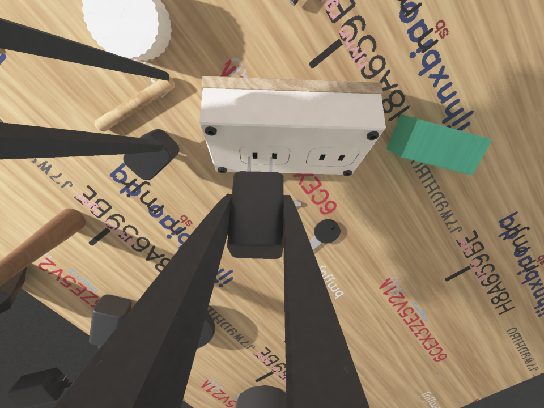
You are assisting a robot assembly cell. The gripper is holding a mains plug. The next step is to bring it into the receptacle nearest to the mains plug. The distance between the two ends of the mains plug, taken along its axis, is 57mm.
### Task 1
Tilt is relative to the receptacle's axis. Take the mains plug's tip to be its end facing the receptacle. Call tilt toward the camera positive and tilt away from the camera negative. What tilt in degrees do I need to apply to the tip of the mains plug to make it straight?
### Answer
+7°

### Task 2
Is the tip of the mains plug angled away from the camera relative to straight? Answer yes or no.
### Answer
yes

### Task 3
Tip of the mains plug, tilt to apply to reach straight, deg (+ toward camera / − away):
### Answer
7°

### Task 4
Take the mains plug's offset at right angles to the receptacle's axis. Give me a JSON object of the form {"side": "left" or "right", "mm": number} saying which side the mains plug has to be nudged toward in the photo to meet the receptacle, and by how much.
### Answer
{"side": "right", "mm": 2.6}

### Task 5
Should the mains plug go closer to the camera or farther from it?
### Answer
Farther
